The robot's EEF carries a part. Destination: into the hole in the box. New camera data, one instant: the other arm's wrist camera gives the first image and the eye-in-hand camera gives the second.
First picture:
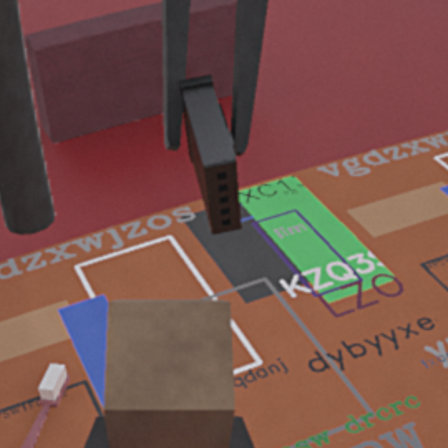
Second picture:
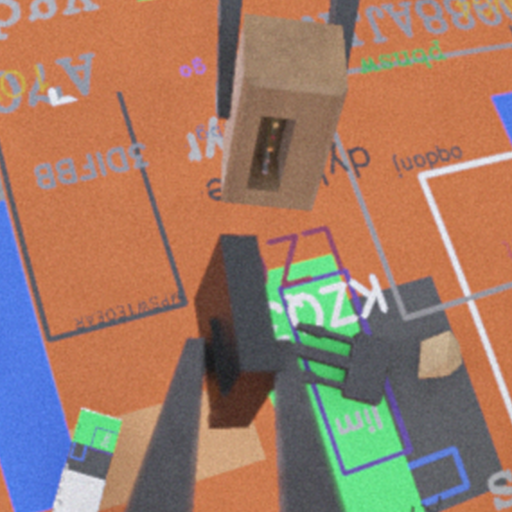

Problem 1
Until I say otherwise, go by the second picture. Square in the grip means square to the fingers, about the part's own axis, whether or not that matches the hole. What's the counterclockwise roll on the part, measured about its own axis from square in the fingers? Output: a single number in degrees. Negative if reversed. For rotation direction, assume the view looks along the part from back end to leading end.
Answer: -13.7
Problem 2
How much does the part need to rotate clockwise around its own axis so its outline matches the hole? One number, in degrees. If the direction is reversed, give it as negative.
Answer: -6.5
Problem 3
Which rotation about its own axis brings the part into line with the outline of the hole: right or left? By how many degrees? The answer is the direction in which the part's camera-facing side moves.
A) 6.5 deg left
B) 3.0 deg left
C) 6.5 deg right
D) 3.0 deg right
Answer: A
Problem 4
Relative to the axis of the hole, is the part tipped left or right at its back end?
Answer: Right
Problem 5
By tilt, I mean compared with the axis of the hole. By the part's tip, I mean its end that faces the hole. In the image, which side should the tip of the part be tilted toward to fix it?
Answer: Right
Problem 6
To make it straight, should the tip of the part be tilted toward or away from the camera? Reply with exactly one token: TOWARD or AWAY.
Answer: AWAY
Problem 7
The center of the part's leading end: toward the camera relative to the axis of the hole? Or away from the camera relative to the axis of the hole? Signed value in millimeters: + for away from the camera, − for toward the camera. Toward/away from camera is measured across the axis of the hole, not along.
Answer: -5
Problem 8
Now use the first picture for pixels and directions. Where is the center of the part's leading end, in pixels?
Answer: [224, 199]
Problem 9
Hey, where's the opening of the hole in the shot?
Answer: [179, 352]
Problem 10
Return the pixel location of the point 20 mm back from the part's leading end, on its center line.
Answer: [201, 123]
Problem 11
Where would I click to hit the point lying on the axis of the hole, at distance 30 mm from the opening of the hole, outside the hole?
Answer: [178, 203]
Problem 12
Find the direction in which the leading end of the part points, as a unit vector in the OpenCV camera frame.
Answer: [0.17, 0.83, -0.54]
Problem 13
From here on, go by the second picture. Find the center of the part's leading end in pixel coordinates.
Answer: [223, 267]
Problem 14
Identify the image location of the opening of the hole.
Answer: [270, 155]
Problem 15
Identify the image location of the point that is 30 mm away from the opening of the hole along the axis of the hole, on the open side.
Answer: [271, 300]
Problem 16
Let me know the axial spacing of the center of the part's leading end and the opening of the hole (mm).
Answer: 28 mm
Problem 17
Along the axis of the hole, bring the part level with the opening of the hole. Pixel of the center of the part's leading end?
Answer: [228, 134]
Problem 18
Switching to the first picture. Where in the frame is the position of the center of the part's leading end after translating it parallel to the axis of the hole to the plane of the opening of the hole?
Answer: [230, 340]
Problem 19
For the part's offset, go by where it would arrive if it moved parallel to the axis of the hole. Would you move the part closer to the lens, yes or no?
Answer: No
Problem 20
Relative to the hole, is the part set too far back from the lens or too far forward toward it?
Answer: Too far forward toward the lens, 4 mm.
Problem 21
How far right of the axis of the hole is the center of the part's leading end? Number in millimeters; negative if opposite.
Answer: +8
